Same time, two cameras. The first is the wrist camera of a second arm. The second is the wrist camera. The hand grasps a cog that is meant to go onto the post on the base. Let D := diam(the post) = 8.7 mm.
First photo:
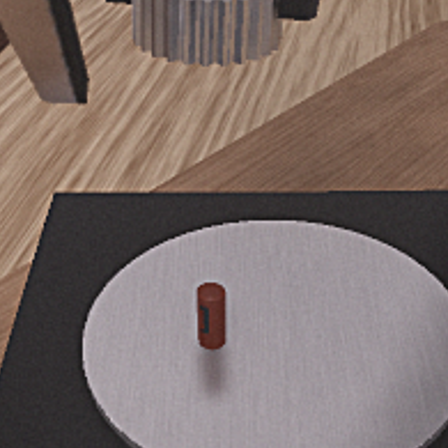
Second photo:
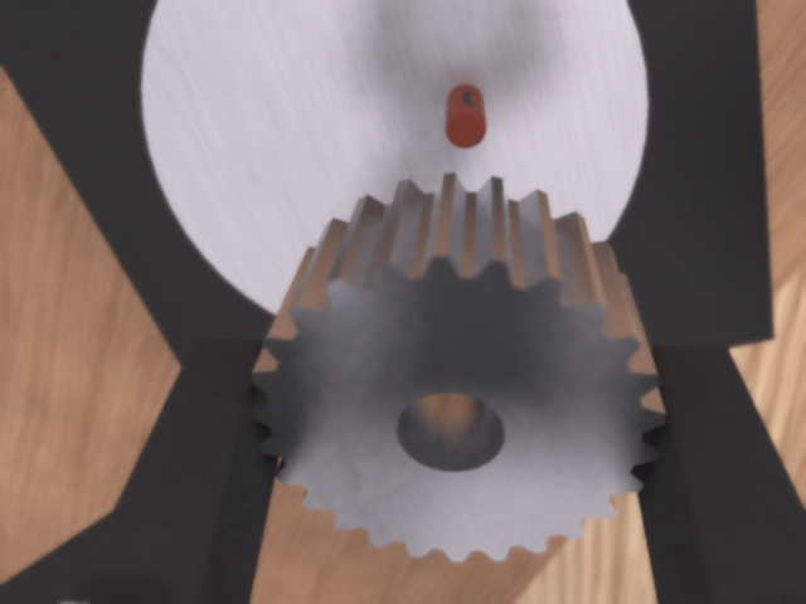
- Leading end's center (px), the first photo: (207, 37)
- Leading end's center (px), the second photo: (456, 331)
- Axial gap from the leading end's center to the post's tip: 80.5 mm
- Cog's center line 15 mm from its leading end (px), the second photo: (450, 433)
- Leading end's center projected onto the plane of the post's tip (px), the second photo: (457, 113)
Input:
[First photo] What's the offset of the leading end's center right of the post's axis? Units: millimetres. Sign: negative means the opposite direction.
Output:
+0.6
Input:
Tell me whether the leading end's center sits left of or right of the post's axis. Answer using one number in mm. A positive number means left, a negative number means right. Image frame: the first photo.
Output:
-0.6
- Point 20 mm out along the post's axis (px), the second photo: (466, 163)
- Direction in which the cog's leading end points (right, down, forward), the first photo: [-0.05, 0.88, 0.47]
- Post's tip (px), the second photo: (465, 129)
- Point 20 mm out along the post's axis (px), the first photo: (209, 234)
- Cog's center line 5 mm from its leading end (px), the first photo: (207, 17)
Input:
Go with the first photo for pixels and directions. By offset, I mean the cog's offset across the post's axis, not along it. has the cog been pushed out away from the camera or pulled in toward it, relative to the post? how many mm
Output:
pulled in toward the camera, 3.8 mm
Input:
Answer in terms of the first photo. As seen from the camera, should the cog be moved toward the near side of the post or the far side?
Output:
far
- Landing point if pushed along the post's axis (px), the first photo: (213, 298)
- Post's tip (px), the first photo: (210, 289)
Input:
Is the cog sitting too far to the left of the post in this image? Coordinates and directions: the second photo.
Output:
Yes
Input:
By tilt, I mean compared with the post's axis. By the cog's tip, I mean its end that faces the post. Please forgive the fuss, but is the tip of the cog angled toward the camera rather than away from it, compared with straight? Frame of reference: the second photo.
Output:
Yes
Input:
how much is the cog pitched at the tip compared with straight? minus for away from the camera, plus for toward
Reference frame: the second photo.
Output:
+2°
